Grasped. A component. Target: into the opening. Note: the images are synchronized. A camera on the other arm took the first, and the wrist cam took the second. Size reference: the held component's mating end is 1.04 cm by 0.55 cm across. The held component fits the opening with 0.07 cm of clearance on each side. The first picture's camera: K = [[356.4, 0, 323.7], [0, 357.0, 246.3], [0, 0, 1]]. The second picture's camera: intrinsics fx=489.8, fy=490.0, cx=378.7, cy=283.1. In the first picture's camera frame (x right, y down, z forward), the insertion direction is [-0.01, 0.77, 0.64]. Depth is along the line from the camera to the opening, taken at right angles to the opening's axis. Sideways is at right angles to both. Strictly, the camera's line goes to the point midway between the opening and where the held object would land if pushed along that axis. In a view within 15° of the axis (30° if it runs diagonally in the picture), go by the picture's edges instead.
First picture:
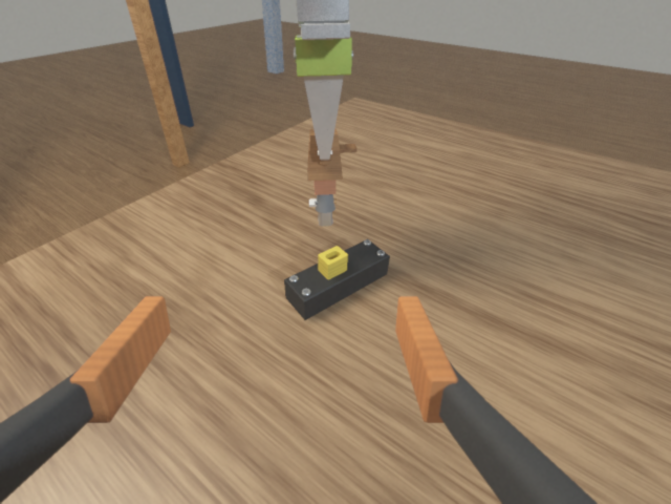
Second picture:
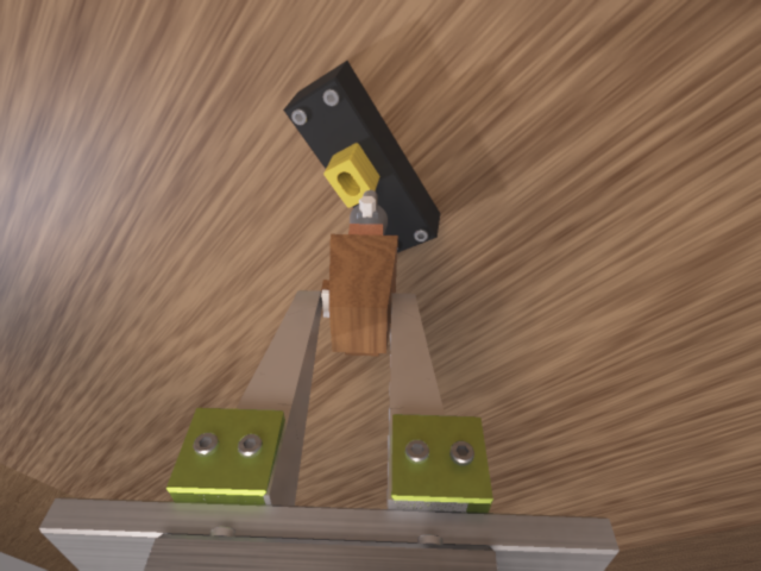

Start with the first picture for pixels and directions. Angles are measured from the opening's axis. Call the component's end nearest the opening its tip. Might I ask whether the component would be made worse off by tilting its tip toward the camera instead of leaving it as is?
Yes
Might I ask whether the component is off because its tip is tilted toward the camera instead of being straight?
Yes
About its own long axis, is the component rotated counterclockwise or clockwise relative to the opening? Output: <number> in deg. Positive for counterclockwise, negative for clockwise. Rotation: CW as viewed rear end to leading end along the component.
-33
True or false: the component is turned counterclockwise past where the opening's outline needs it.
False
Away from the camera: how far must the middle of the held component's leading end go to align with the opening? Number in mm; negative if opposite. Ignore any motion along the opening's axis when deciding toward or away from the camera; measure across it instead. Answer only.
-12.2
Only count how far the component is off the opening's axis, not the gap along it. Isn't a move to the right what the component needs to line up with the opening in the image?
Yes
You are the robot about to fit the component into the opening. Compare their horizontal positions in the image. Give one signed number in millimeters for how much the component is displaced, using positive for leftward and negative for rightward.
+6.0 mm
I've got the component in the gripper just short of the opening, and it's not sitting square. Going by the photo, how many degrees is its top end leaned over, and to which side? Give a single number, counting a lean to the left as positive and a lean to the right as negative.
2°
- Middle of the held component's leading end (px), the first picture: (325, 224)
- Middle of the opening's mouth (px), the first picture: (333, 255)
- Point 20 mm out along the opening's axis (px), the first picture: (333, 233)
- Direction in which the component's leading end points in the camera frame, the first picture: [0.02, 0.85, 0.53]
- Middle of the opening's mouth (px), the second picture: (348, 184)
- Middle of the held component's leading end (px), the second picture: (370, 201)
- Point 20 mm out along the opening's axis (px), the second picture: (337, 210)
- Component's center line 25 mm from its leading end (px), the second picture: (366, 240)
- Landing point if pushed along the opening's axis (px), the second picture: (379, 176)
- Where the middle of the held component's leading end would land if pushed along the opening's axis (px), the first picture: (325, 244)
